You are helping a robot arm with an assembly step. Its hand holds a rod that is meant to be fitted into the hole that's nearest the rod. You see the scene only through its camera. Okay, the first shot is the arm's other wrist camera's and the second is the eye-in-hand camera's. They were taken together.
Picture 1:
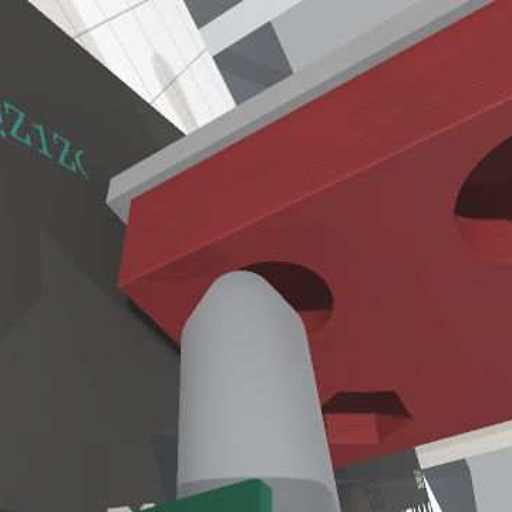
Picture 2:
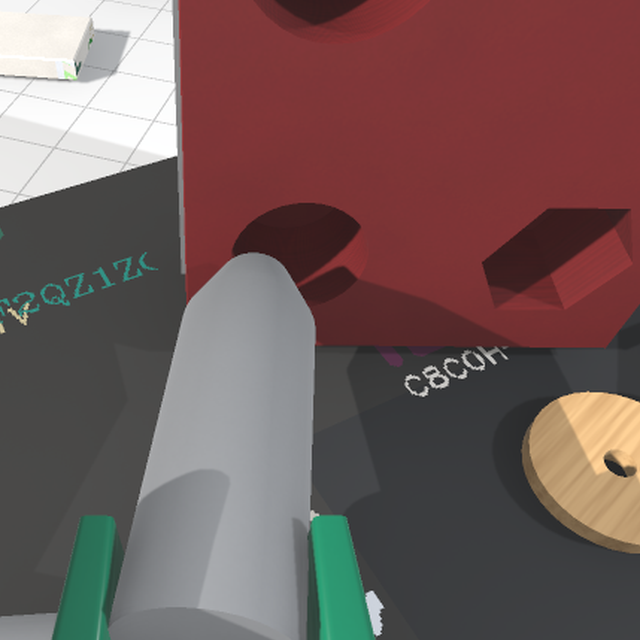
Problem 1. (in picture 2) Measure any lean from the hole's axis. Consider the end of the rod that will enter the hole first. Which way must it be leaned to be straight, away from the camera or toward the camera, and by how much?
Toward the camera, 9°
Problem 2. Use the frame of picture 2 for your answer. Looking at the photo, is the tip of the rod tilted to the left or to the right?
To the right.
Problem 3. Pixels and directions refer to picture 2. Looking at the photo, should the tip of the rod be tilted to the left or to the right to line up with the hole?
To the left.
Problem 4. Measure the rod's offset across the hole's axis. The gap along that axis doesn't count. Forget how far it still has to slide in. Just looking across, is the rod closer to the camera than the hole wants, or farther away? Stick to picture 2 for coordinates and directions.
farther away
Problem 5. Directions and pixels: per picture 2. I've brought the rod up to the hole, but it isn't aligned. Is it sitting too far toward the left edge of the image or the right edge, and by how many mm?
The left edge, 10 mm
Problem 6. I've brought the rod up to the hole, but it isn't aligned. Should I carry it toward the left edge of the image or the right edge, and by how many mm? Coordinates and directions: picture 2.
The right edge, 10 mm
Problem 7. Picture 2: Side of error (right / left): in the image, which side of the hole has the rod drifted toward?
Left
